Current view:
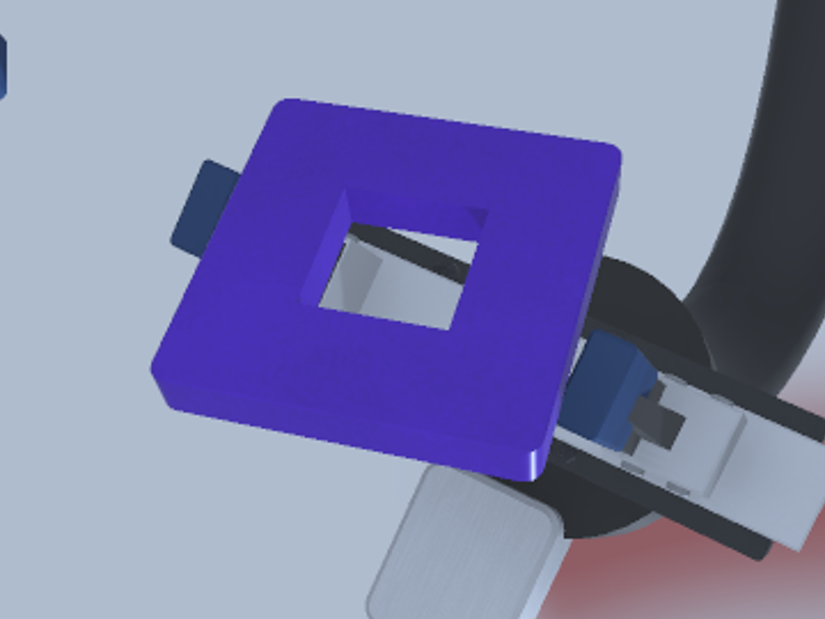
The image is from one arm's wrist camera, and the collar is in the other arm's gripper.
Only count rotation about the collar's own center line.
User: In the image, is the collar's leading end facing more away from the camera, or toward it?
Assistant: toward
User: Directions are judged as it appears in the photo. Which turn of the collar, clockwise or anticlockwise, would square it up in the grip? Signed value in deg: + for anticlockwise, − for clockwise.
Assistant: -15
